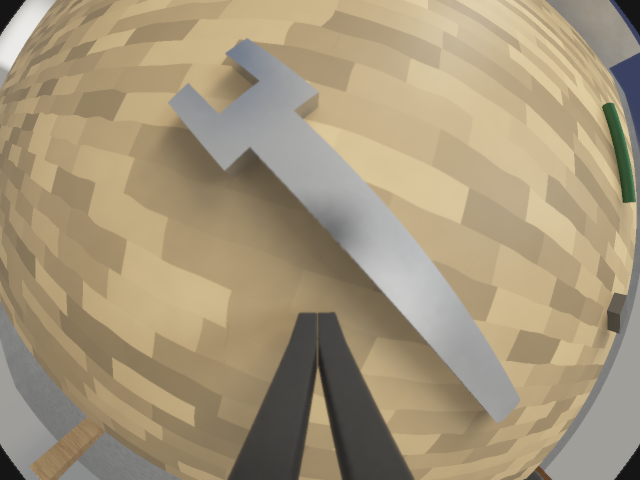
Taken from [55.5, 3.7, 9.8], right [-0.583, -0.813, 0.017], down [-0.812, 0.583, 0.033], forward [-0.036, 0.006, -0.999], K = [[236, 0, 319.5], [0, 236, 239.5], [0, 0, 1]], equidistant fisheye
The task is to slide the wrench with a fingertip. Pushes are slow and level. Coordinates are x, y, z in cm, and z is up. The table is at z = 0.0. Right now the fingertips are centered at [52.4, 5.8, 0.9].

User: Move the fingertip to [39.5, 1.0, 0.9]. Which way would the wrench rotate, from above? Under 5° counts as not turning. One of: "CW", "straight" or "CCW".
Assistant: straight

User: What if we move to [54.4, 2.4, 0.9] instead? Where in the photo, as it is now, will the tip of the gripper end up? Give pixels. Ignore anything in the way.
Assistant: [358, 236]

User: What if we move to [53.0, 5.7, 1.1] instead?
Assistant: [311, 315]
